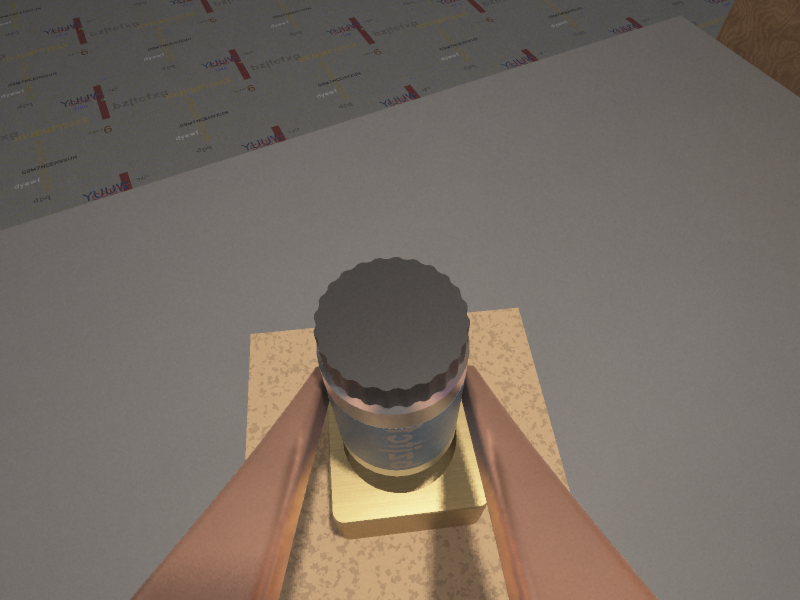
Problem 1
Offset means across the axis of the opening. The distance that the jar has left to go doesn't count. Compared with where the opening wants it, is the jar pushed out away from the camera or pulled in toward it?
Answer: Pushed out
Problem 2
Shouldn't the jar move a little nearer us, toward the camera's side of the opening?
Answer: Yes
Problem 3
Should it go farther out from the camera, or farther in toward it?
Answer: Farther in toward the camera, 0.9 mm.
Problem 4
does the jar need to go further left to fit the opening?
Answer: no
